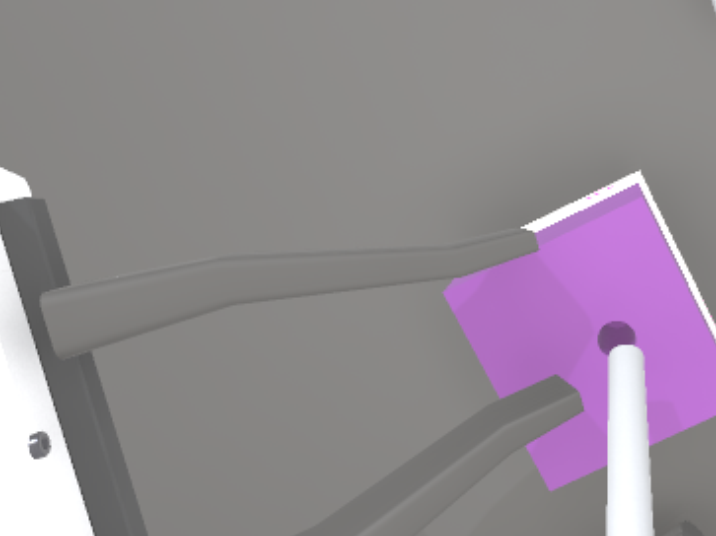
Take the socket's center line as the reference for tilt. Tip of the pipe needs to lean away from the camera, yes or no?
Yes

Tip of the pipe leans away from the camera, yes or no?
No

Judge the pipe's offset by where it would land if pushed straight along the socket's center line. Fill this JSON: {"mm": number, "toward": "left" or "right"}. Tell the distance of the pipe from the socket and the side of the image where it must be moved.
{"mm": 2.7, "toward": "left"}
